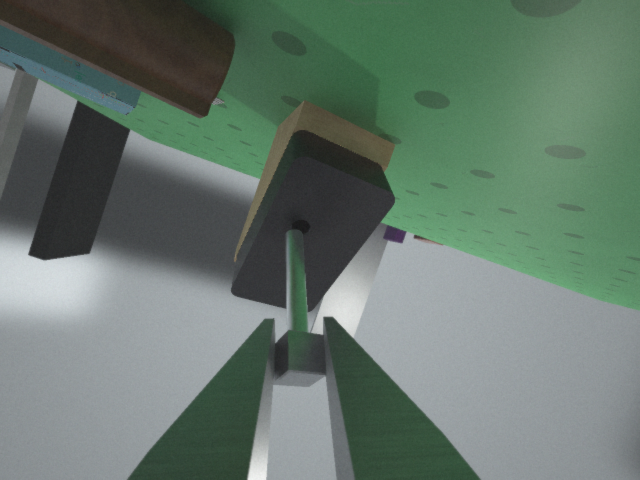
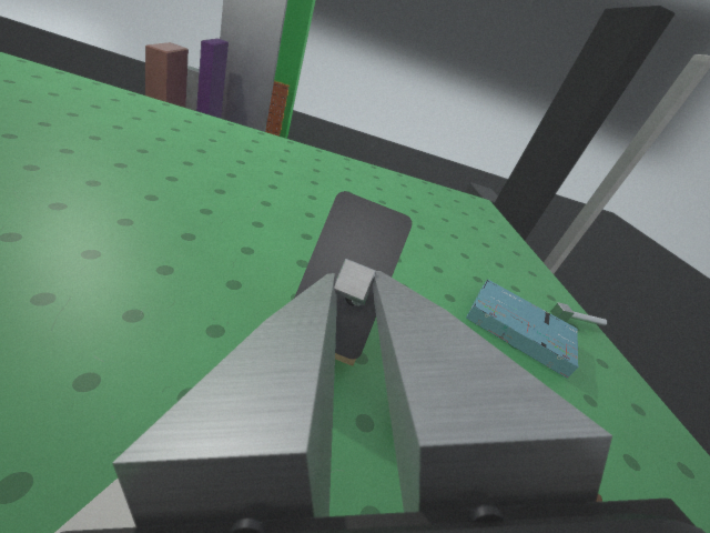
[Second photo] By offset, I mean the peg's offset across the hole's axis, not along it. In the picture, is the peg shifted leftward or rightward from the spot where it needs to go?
It's shifted rightward.
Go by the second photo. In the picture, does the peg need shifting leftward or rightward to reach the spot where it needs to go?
It needs shifting leftward.
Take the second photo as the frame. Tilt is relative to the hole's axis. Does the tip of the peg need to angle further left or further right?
Further left
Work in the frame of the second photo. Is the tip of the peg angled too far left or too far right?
Too far right
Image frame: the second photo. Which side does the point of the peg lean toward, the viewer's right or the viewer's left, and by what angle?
The viewer's right, 2°
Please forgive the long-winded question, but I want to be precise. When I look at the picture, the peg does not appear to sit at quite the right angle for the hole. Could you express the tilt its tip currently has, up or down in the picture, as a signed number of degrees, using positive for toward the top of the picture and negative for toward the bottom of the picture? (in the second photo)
-9°
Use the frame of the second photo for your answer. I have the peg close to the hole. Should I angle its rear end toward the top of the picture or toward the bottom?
Bottom
